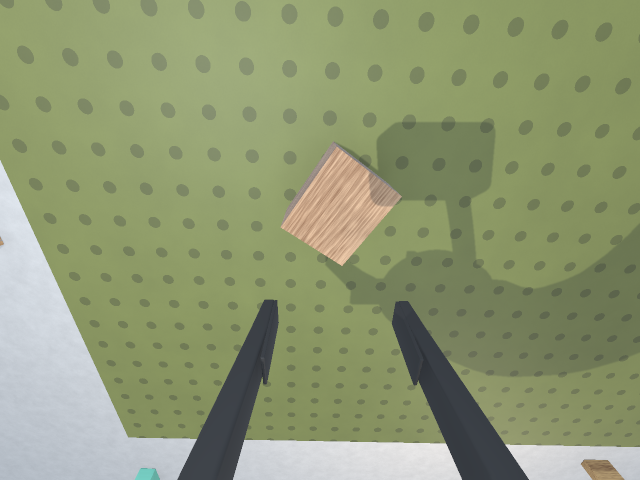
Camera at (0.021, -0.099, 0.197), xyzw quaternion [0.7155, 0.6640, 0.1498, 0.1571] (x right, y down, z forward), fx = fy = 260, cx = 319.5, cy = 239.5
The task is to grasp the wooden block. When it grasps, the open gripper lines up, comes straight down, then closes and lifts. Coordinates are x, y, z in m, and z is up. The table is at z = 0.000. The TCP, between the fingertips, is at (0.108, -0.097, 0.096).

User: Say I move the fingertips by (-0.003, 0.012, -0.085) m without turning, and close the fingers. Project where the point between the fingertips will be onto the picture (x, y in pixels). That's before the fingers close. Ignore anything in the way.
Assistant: (343, 234)

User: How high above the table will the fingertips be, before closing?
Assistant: 0.011 m

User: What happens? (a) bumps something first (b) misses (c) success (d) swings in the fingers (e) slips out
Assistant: a

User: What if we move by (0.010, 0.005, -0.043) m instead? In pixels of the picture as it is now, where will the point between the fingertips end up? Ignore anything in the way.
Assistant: (339, 279)

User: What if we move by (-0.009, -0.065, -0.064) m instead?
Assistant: (238, 247)

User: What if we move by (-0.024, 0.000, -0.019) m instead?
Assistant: (331, 251)

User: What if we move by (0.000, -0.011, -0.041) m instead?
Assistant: (314, 269)

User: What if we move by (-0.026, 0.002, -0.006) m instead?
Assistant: (337, 260)

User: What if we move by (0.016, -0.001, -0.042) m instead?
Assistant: (331, 288)

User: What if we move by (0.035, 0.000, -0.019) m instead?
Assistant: (336, 336)

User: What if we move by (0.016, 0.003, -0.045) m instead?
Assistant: (336, 285)
